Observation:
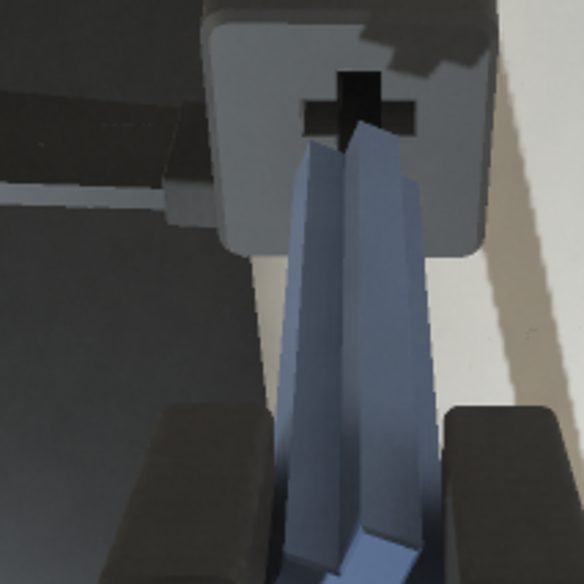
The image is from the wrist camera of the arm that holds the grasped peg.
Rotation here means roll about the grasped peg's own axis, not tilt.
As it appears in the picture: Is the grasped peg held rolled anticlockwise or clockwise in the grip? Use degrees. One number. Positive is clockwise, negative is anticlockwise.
22
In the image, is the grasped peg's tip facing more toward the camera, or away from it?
Away
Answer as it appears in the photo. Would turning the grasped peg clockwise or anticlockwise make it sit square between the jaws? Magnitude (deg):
22 degrees anticlockwise
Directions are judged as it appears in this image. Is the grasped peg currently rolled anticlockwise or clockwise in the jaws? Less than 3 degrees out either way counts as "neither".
Clockwise
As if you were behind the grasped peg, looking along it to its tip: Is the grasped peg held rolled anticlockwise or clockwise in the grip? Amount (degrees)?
22 degrees clockwise
